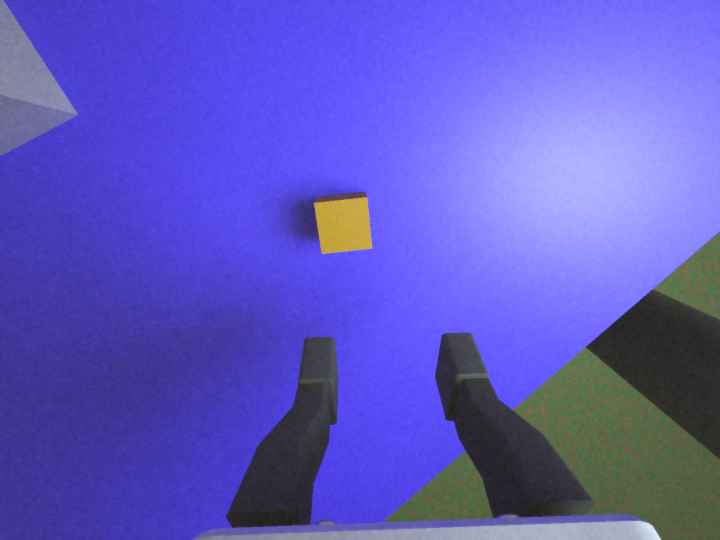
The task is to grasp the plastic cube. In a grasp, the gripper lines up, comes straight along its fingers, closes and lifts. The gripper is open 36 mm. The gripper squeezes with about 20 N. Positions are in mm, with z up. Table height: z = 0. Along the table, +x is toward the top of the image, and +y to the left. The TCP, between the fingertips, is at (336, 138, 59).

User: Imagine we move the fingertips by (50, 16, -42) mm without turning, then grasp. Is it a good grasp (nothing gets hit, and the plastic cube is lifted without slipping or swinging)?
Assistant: Yes.
